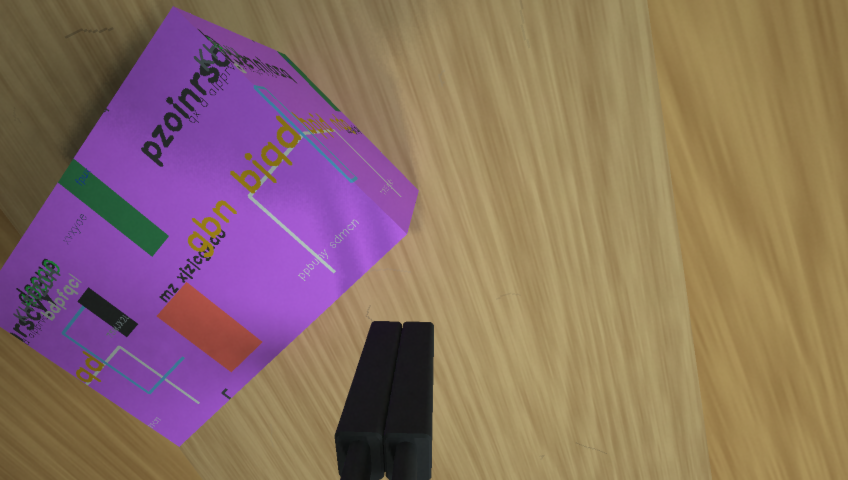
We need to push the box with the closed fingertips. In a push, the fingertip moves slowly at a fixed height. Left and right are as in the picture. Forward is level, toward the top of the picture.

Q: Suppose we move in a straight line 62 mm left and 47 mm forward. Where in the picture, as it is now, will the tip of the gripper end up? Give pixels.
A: (162, 180)

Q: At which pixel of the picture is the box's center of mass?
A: (235, 239)

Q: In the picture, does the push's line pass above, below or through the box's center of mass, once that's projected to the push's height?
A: Above it

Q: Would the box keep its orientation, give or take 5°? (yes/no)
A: no
